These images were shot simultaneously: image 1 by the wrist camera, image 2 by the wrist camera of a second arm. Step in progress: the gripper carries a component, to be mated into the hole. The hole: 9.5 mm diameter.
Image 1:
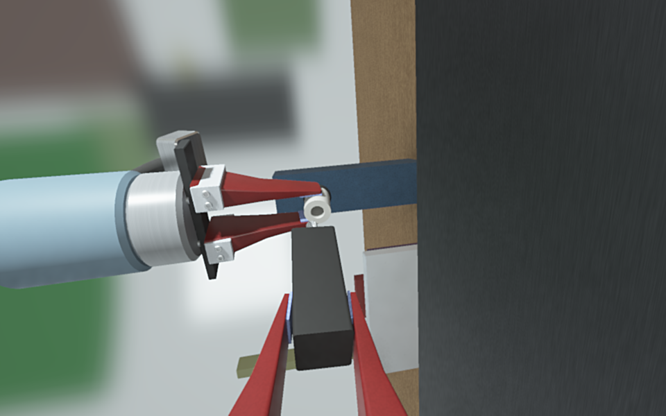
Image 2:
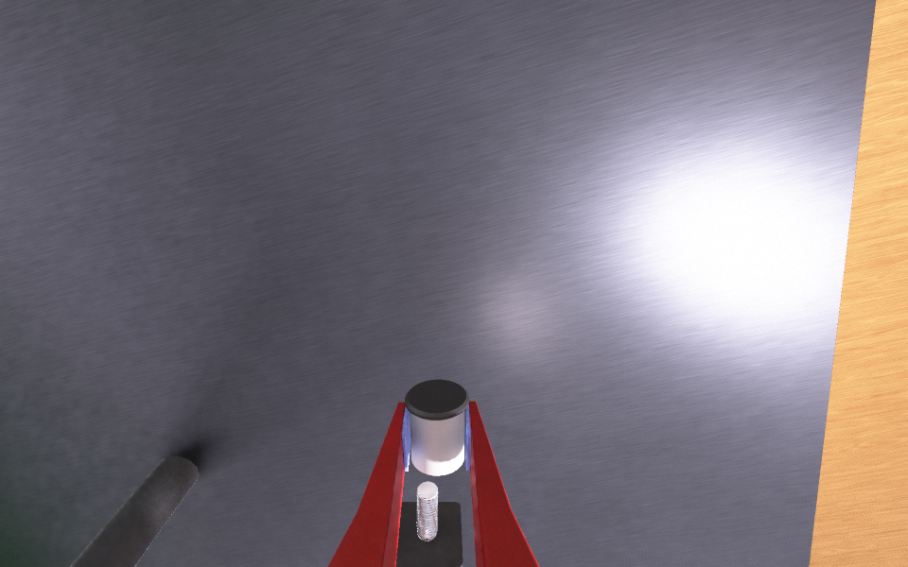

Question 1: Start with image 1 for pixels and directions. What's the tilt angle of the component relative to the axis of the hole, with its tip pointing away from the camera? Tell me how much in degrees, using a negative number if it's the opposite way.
-2
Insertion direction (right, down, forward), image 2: [0.00, -0.95, -0.30]
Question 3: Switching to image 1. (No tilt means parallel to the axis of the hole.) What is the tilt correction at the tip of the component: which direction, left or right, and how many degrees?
Right, 3°
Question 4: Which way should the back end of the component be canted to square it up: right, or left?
It should be canted left.
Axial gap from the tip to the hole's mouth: 11.5 mm
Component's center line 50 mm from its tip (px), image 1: (316, 276)
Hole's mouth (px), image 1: (317, 212)
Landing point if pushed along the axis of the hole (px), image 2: (426, 464)
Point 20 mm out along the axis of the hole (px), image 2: (438, 498)
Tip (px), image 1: (311, 225)
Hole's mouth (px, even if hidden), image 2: (438, 455)
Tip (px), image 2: (427, 489)
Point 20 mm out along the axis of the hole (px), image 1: (317, 226)
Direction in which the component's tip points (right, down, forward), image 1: [-0.12, -0.50, 0.86]
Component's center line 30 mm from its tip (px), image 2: (427, 547)
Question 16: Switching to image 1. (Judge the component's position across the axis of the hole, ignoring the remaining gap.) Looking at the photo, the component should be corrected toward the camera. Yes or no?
Yes
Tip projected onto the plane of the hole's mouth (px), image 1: (311, 217)
